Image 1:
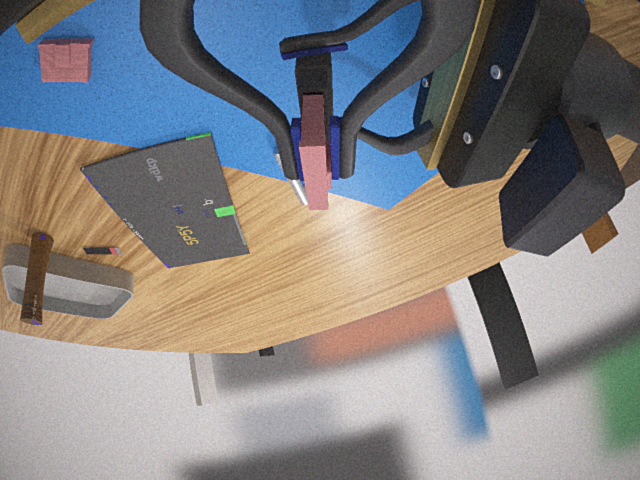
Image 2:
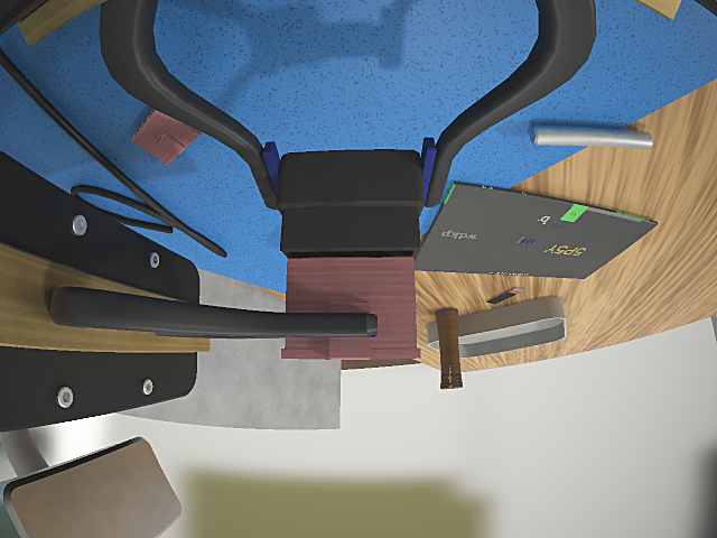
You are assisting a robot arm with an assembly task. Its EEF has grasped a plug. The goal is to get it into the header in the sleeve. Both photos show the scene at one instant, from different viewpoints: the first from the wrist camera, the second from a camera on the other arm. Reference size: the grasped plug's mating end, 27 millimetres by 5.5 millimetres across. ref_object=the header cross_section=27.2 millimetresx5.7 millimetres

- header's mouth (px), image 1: [316, 126]
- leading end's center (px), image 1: [316, 128]
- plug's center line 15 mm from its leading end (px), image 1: [315, 164]
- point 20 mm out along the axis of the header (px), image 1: [315, 175]
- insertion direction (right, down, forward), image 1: [-0.01, -0.91, 0.42]
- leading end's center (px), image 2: [350, 259]
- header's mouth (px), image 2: [350, 254]
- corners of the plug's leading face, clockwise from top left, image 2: [287, 257], [413, 255], [410, 262], [292, 263]
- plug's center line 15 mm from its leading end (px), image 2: [350, 328]
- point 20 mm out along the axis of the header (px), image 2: [350, 347]
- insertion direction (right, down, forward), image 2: [-0.01, -0.98, 0.22]
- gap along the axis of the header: 1.1 mm
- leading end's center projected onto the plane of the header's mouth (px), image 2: [350, 254]
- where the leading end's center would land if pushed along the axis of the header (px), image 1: [316, 126]
